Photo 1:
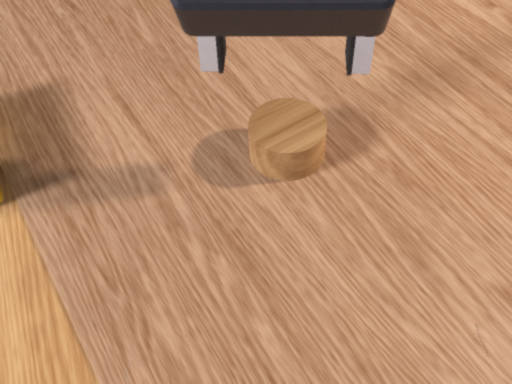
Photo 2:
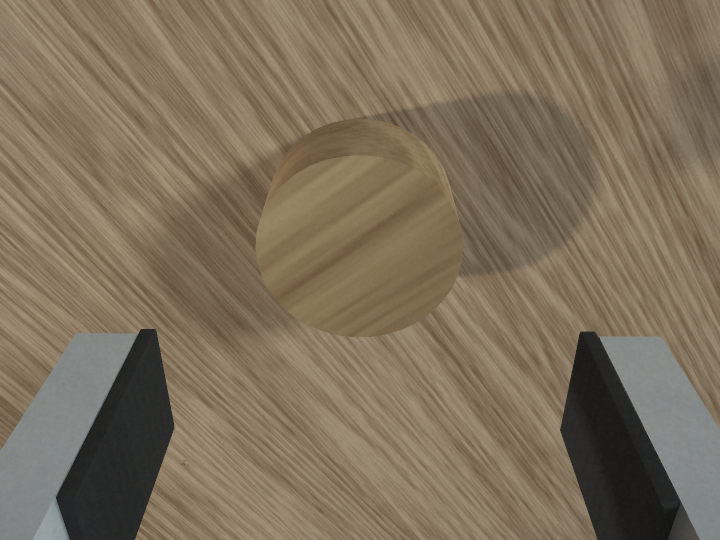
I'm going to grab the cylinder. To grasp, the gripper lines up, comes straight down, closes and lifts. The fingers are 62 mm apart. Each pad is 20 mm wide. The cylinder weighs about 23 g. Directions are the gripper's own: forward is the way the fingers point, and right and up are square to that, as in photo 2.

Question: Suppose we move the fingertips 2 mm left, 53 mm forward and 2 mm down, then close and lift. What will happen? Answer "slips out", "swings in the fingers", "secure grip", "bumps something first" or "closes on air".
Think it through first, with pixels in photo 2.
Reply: Open fingertips: (221, 234) and (497, 235)
Their height above the table: 19 mm
Way in: clear.
The fingers overlap it by 5 mm from their tips.
Width at the pads: 45 mm
Once gripped, the pads press on it head-on.
Weight: about 23 g
Center of mass: (359, 229), 2 mm horizontally from the middle of where it's gripped
The pads can hold that.
Answer: secure grip
